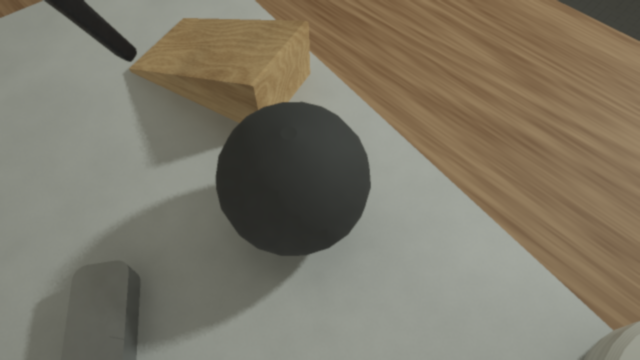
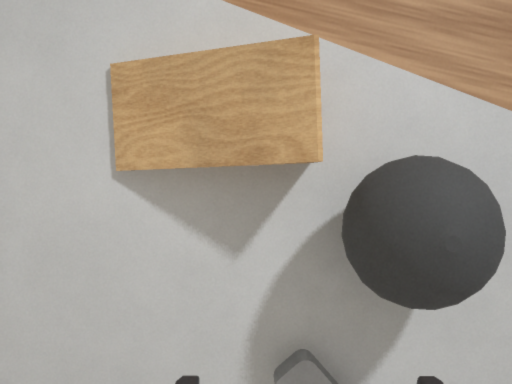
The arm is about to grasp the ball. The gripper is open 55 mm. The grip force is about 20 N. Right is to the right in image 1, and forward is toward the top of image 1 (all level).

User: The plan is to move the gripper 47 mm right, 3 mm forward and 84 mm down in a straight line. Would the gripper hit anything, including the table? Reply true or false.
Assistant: true
